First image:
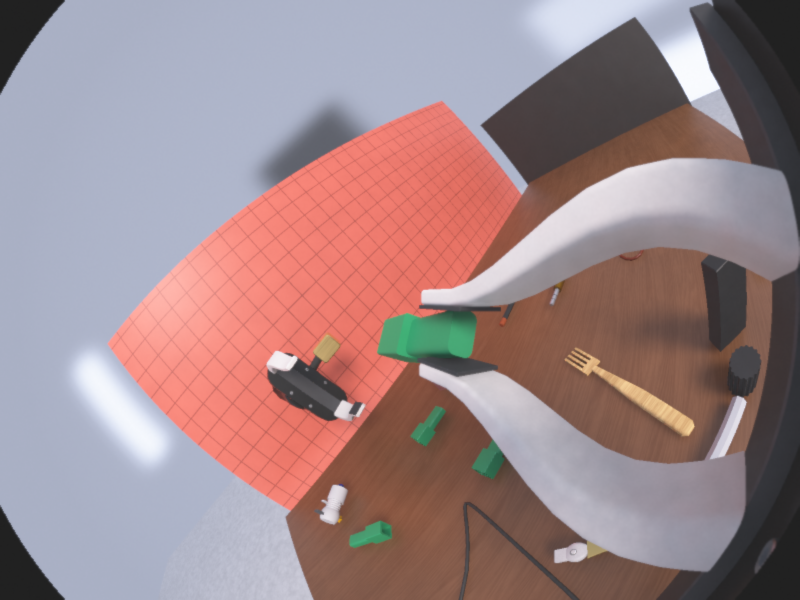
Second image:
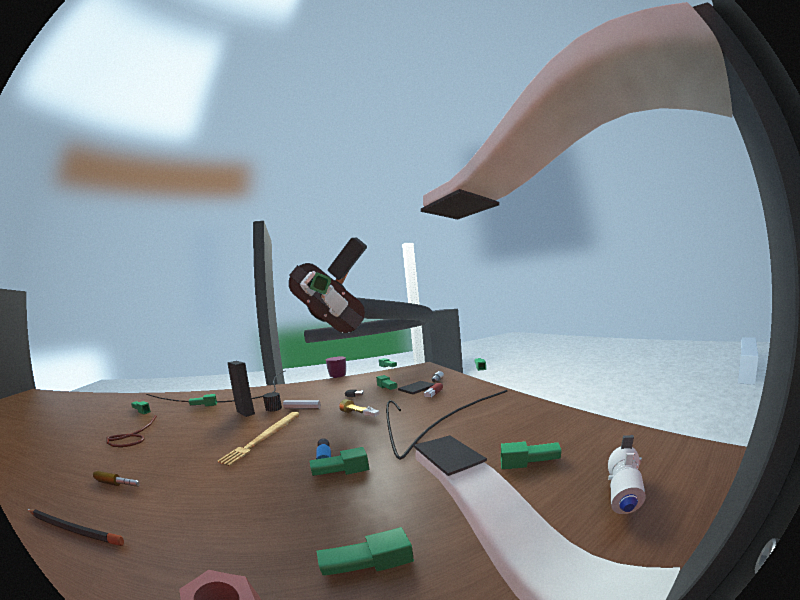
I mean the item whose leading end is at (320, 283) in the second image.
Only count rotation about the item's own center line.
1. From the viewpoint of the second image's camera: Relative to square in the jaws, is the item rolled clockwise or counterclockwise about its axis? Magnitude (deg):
counterclockwise, 18°
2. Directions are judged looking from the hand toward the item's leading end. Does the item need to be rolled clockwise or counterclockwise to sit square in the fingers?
counterclockwise
